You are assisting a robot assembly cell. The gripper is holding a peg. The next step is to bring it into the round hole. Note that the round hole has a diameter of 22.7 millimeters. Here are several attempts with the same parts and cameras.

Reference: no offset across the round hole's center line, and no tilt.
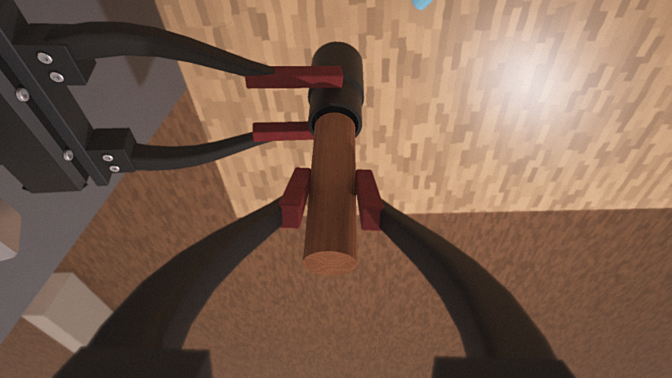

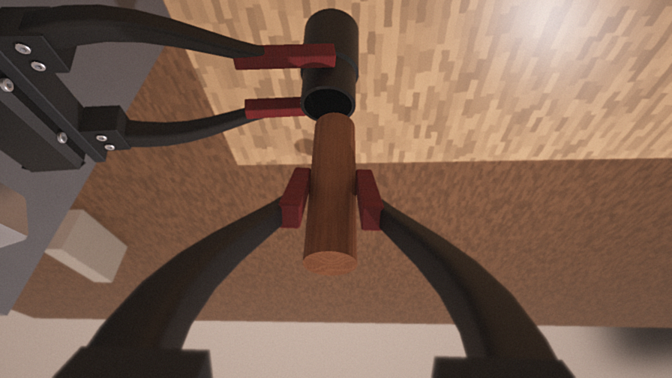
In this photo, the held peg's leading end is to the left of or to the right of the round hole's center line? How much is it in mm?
right, 4 mm
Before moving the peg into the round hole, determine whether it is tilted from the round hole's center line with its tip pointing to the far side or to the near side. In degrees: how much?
far side, 10.6°
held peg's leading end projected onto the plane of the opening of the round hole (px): x=335, y=114
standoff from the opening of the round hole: 8 mm

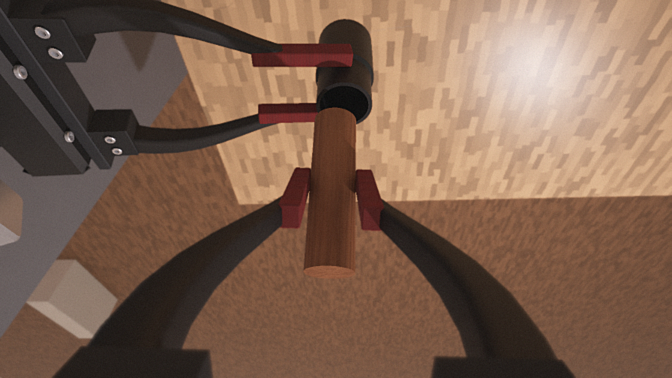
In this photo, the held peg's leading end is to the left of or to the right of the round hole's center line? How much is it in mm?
left, 4 mm
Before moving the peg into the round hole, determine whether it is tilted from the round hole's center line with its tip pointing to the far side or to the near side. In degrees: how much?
near side, 8.5°
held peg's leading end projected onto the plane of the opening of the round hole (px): x=335, y=112
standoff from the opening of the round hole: 6 mm

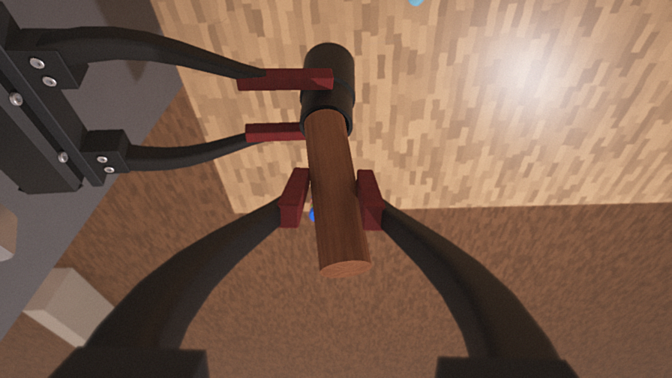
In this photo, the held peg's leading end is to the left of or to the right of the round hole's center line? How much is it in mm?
left, 1 mm
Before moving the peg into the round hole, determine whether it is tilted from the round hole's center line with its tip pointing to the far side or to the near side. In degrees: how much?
near side, 5.9°
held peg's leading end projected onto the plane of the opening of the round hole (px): x=324, y=117
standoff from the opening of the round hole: 4 mm

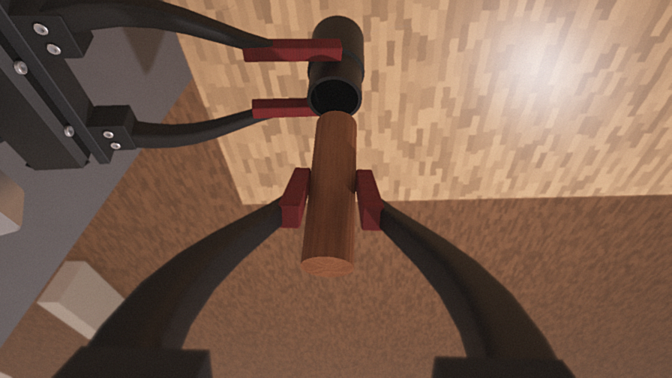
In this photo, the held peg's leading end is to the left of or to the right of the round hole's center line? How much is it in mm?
right, 2 mm
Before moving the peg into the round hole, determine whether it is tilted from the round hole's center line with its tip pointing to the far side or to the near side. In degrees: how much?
near side, 2.1°
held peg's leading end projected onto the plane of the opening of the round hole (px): x=337, y=111
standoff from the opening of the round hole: 11 mm

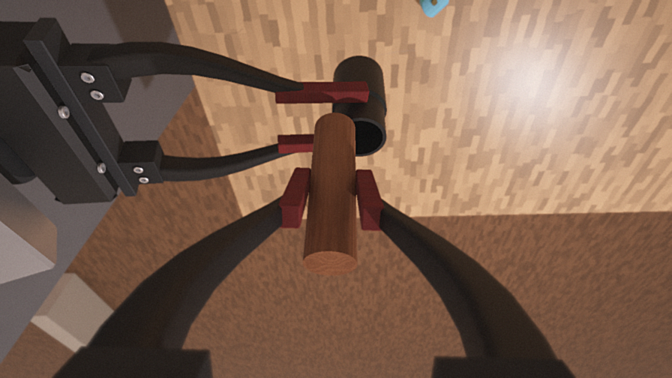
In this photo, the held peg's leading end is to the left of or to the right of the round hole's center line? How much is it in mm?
left, 12 mm
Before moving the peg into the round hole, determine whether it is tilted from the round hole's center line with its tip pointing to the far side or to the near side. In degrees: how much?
0.0°
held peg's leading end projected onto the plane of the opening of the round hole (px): x=334, y=127
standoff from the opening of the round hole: 1 mm

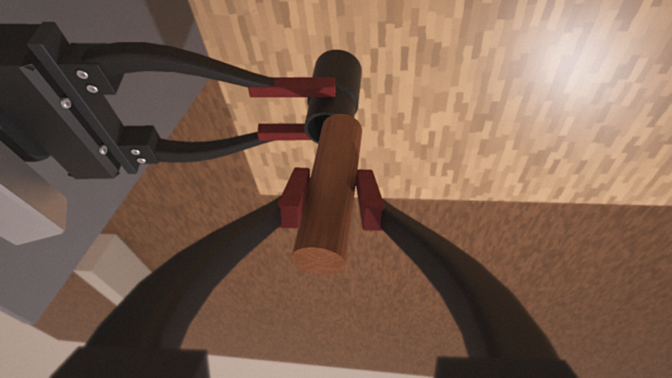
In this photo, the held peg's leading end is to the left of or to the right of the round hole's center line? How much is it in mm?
right, 7 mm
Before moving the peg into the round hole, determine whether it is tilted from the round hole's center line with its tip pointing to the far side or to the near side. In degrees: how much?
far side, 5.6°
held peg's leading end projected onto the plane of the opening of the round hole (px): x=344, y=111
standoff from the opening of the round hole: 13 mm

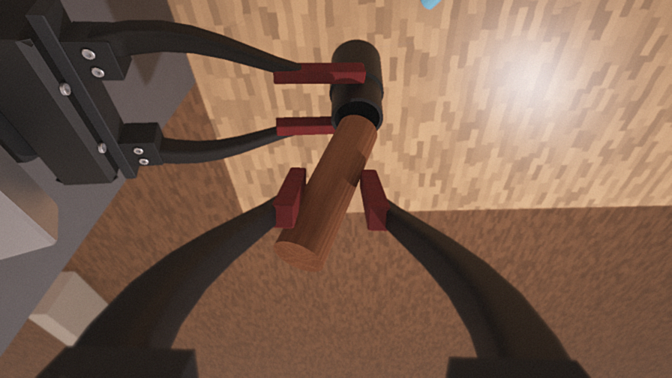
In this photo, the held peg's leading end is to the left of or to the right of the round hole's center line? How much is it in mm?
0 mm
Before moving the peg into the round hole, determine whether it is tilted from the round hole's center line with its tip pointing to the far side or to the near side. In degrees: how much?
far side, 2.0°
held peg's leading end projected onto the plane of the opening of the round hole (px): x=357, y=115
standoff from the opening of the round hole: 12 mm
